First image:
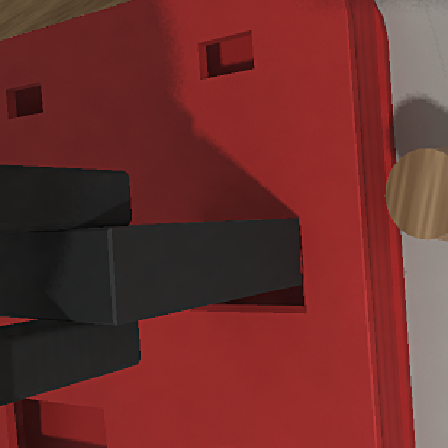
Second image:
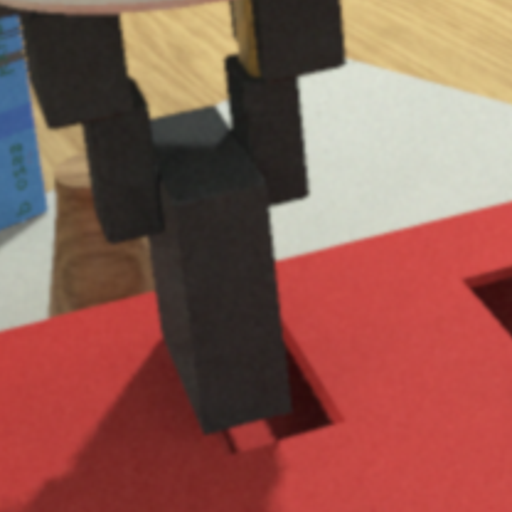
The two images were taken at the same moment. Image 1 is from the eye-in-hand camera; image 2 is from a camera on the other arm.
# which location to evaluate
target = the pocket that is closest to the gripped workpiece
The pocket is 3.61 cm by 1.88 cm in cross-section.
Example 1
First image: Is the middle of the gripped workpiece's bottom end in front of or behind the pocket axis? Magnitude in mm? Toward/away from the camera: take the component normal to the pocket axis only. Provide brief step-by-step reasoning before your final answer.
The first image: leading end at [248, 251], pocket at [241, 269]
The second image: leading end at [223, 372], pocket at [252, 376]
Let g be the gap along the axis, d the offset away from the first image's camera, and s the offset downward in the first image
s ≈ -4.3 mm
In the first image it looks -2.2 mm out along the axis: 0.72 g + 0.7 d + 0.01 s = -2.2
In the second image it looks 1.4 mm out along the axis: 0.82 g - 0.54 d + 0.19 s = 1.4
Solving: g = 0.4 mm, d = -3.5 mm
Answer: 3.5 mm in front
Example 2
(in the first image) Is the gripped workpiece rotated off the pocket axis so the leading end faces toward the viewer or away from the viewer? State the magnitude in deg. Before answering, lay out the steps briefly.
Leading end at [248, 251]
30 mm back along its center line: [133, 265]
If it were straight, that would be at [135, 266]
The difference has a component of 0.9 px away from the viewer
At about 3.41 px/mm, that's 0.9 / 3.41 = 0.3 mm
Its back end leans asin(0.3 / 30) = 1° that way, so its leading end points toward the viewer
Answer: 1° toward
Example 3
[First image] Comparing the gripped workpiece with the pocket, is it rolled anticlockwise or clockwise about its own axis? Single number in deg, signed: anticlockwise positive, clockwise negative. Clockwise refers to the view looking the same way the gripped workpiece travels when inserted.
-1
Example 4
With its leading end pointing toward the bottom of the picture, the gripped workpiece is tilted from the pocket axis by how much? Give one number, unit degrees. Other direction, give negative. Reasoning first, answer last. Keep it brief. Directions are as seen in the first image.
Leading end at [248, 251]
30 mm back along its center line: [133, 265]
If it were straight, that would be at [135, 266]
The difference has a component of 1.2 px toward the top of the picture
At about 5.0 px/mm, that's 1.2 / 5.0 = 0.2 mm
Its back end leans asin(0.2 / 30) = 0° that way
Answer: 0
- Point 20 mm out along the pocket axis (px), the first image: [172, 281]
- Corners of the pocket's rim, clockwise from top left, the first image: [187, 235], [295, 230], [301, 307], [193, 305]
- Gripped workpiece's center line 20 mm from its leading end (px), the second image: [211, 277]
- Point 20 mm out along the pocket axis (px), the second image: [241, 280]
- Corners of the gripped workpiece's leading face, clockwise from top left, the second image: [163, 335], [238, 316], [288, 412], [205, 435]
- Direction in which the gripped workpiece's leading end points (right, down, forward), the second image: [0.09, 0.94, 0.32]
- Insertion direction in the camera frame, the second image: [0.09, 0.95, 0.31]
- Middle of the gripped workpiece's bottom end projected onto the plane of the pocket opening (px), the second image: [223, 373]
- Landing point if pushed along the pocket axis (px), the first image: [249, 251]
